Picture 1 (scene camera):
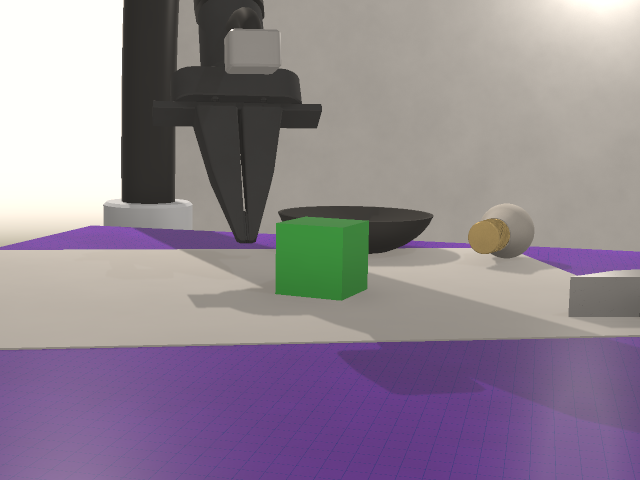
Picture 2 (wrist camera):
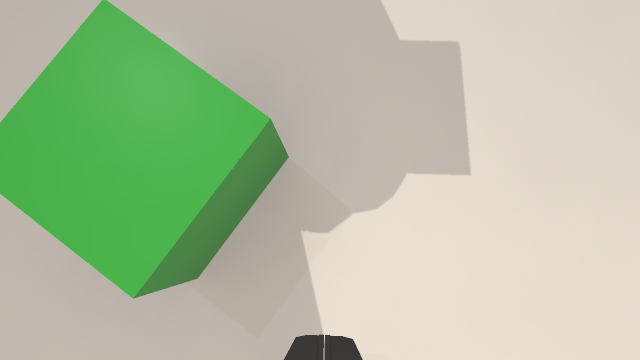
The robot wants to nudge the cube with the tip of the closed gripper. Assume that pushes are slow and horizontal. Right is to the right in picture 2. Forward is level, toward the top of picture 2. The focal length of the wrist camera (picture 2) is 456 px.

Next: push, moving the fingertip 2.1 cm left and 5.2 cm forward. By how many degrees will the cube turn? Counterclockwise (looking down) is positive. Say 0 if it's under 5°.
22
